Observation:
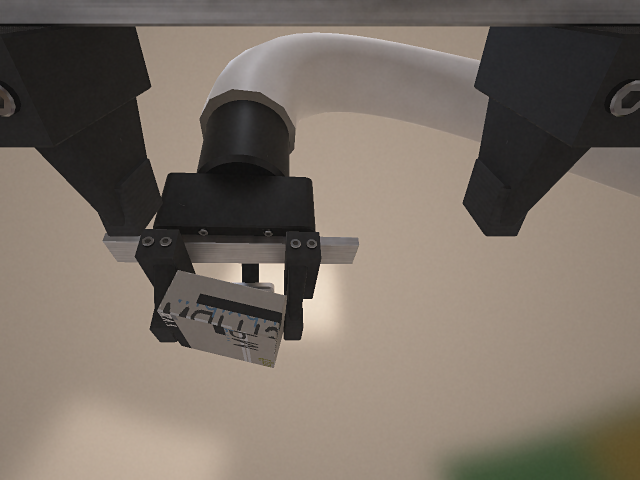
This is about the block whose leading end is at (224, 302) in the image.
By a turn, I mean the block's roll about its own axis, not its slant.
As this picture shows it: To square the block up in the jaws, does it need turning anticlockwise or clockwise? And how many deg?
14° anticlockwise
